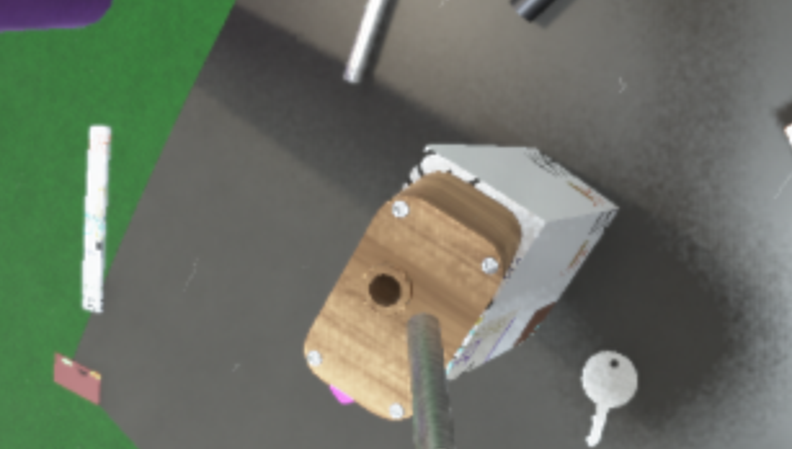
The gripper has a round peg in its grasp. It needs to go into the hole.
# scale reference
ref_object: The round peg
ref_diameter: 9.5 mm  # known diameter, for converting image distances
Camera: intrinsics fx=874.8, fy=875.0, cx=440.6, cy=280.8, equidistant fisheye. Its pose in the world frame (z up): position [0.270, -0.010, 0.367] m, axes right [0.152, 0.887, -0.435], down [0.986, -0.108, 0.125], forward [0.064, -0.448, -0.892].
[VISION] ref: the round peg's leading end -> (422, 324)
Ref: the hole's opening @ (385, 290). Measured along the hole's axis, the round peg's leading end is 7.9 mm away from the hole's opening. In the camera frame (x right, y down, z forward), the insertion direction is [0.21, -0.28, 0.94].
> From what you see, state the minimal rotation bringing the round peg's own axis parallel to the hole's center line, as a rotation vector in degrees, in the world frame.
[12, -20, 2]

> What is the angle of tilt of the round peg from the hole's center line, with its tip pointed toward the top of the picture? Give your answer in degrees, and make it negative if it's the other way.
17

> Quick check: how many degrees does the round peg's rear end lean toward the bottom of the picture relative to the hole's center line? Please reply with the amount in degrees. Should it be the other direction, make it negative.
17

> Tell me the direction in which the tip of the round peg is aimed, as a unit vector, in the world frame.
[-0.50, -0.38, -0.78]

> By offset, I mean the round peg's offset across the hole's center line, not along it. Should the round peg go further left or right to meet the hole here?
left

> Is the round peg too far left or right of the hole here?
right

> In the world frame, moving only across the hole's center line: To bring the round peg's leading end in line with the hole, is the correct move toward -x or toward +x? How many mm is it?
-x, 9.0 mm

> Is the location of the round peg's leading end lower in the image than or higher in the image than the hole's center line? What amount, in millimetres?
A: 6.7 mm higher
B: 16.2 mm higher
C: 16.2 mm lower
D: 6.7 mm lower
D

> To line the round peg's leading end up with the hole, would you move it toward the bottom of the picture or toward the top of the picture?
up

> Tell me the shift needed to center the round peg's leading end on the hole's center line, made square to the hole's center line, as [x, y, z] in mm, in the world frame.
[-9.0, -10.7, 4.0]
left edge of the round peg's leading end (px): (408, 326)
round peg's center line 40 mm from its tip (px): (432, 422)
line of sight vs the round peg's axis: 37 degrees
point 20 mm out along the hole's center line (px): (365, 312)
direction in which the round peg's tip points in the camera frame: [-0.08, -0.55, 0.83]
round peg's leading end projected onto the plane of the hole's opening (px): (429, 315)
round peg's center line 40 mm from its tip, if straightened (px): (383, 380)
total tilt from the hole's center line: 23 degrees
